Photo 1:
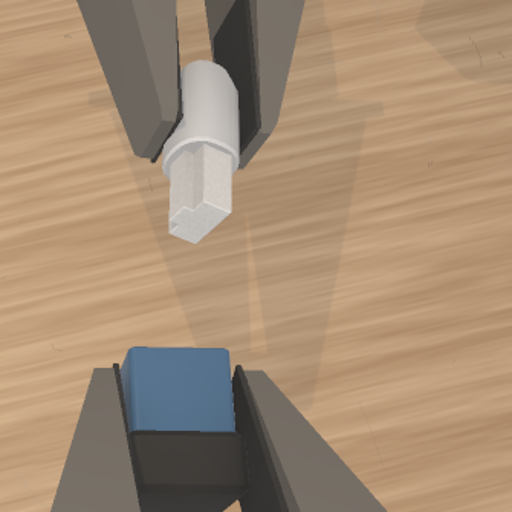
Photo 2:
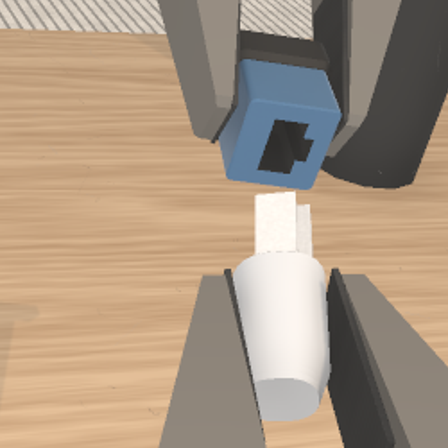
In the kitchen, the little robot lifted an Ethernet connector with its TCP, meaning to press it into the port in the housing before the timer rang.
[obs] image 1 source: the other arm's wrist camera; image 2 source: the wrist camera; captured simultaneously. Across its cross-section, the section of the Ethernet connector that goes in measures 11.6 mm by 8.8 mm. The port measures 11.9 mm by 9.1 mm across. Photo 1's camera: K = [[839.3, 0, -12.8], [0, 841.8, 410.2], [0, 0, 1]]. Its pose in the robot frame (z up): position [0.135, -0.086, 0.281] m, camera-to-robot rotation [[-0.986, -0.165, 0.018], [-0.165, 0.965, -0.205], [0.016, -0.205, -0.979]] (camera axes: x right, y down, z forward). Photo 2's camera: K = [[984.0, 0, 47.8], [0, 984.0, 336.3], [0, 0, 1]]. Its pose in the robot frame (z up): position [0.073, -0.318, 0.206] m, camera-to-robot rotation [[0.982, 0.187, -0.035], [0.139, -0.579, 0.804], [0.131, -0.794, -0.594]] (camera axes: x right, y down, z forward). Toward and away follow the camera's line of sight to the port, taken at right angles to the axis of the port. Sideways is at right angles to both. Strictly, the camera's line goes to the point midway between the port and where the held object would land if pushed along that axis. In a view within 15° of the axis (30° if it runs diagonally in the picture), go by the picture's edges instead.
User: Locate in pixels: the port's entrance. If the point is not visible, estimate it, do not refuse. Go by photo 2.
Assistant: [282, 147]

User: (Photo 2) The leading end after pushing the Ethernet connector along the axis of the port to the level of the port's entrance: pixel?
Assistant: [254, 127]

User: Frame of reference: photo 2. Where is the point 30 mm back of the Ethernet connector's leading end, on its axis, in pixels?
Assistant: [279, 350]

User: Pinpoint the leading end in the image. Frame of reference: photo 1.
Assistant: [199, 223]

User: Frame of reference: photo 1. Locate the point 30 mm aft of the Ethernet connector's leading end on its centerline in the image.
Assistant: [201, 113]

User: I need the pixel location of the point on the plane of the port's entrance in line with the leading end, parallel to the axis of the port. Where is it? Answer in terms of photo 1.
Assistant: [209, 359]

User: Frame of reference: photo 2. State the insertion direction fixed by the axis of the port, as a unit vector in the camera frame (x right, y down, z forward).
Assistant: [0.01, -0.69, 0.72]

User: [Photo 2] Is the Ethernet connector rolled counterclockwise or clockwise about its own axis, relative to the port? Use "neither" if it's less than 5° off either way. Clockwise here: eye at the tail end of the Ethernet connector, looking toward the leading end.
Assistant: Counterclockwise

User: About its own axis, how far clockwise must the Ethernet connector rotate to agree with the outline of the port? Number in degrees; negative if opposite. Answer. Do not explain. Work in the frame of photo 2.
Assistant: 23

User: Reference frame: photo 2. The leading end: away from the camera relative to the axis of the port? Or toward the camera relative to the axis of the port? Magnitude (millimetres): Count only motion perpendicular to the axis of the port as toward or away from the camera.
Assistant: Toward, 6.4 mm

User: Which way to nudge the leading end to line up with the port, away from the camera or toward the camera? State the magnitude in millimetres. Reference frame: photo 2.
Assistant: Away, 6.4 mm

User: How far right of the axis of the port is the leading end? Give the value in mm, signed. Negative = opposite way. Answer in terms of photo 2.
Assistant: -4.1

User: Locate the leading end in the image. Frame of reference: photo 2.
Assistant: [277, 216]

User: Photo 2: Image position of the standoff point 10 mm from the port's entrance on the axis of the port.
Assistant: [290, 176]

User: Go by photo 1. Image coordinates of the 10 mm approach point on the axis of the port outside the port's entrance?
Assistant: [166, 318]

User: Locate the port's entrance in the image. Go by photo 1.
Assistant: [169, 366]

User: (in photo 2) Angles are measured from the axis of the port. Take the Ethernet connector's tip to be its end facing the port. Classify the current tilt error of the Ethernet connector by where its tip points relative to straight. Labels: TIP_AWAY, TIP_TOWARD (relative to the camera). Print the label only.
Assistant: TIP_TOWARD

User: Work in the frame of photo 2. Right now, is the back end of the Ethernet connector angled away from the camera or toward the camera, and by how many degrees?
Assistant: Away from the camera, 4 degrees
